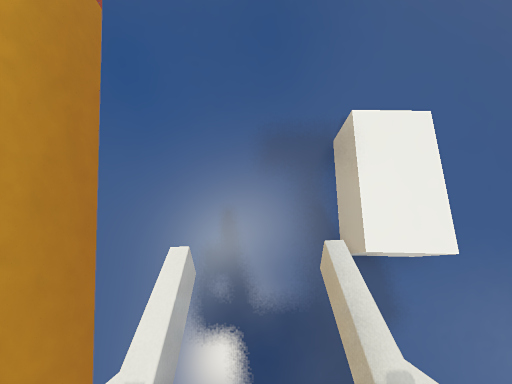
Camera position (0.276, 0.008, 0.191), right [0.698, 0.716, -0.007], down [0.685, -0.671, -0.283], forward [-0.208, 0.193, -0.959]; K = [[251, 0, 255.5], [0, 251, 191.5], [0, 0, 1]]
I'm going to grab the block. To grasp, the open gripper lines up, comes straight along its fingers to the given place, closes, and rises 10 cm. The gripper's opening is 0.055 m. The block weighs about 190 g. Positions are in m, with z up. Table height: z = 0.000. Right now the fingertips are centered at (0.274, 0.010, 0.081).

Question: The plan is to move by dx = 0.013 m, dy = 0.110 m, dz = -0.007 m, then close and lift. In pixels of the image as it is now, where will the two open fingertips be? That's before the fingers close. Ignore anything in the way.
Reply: (372, 127) and (476, 123)

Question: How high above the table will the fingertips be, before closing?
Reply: 0.073 m

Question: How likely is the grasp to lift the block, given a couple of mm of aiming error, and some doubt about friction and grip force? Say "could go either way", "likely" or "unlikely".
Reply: unlikely
